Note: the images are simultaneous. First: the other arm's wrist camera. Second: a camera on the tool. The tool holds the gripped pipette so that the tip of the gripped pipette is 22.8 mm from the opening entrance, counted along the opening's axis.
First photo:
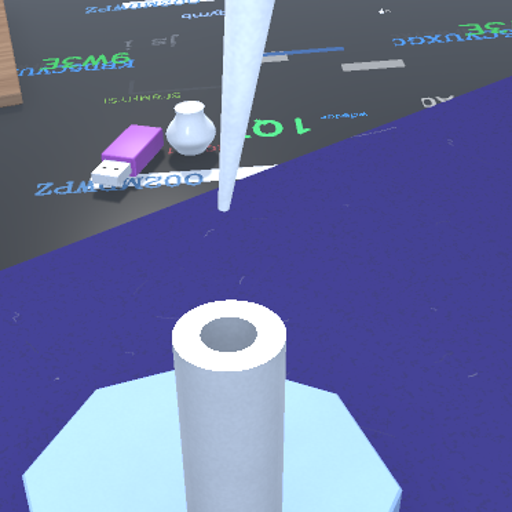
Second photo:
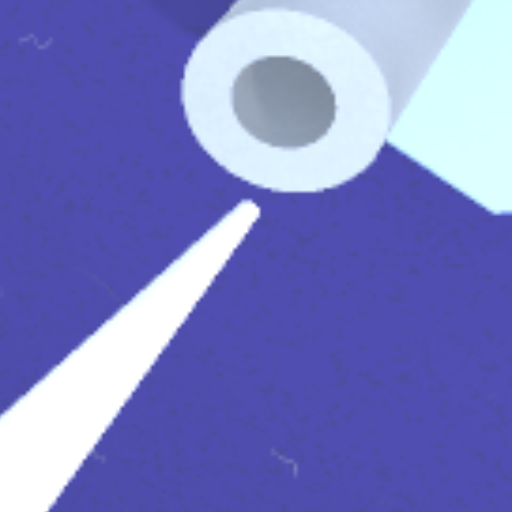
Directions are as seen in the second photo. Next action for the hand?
Tilt the gripped pipette's tail end 7 degrees right and 8 degrees up in the image, pivoting on its tip. Move the gripped pipette 3.6 mm left. Then slide it straight in.
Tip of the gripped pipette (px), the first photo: (223, 207)
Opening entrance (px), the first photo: (228, 334)
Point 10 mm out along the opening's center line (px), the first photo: (227, 286)
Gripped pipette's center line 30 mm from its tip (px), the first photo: (246, 27)
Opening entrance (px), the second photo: (282, 102)
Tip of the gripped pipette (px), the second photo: (249, 209)
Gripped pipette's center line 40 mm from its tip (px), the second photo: (8, 476)
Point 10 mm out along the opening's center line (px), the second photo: (251, 143)
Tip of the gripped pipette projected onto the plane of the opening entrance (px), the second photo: (321, 109)
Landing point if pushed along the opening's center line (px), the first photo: (227, 321)
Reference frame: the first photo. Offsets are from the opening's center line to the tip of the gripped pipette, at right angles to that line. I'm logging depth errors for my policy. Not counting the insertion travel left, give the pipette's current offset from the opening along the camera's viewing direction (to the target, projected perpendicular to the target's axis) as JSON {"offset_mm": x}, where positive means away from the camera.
{"offset_mm": 3.6}
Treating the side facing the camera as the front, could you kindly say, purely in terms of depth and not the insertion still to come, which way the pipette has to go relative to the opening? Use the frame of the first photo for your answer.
Toward the front
